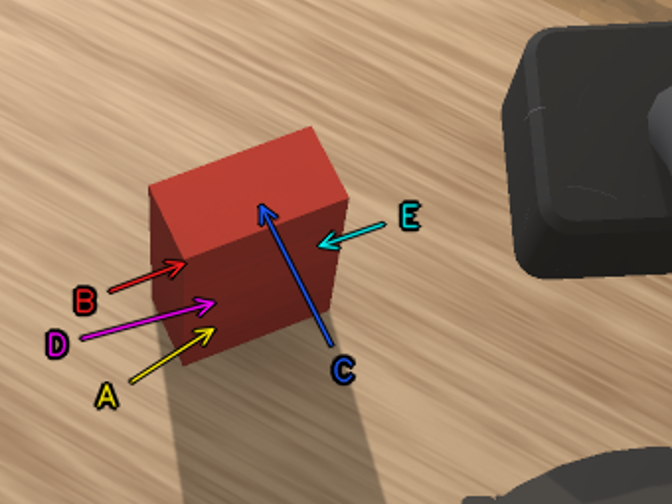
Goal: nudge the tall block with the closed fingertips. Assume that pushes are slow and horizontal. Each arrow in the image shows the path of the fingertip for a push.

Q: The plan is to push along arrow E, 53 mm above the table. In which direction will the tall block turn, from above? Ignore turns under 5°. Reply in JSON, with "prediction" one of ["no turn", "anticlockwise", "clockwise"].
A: {"prediction": "clockwise"}
